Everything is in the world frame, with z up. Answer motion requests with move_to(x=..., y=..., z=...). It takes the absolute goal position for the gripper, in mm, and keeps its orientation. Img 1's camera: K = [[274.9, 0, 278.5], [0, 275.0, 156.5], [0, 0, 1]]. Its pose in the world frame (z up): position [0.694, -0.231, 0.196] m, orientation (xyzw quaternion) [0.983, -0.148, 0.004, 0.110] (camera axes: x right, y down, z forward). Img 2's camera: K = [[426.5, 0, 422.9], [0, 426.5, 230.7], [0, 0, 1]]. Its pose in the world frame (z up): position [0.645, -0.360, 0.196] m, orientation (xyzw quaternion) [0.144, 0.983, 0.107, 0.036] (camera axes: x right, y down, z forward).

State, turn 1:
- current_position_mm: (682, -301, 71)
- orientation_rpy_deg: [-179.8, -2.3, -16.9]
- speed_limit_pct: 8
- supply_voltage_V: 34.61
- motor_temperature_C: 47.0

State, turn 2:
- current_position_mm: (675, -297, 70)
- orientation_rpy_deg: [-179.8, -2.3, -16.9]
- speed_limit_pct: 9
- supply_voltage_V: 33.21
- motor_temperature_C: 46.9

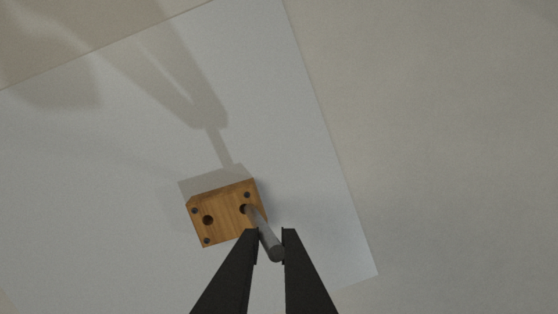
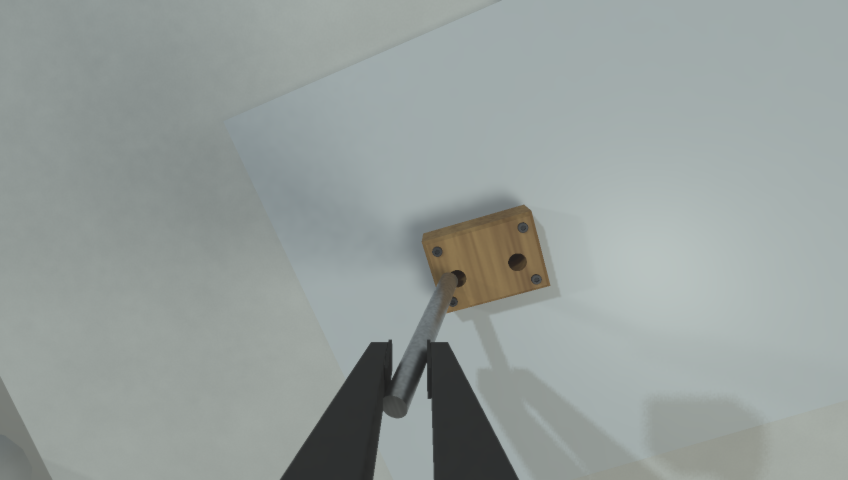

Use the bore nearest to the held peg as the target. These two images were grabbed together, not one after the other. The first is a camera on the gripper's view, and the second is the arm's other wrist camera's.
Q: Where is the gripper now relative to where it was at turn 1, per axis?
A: (-7, 4, -1)
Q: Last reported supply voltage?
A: 33.21 V
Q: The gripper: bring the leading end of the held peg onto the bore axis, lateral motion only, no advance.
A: move_to(x=672, y=-296, z=70)
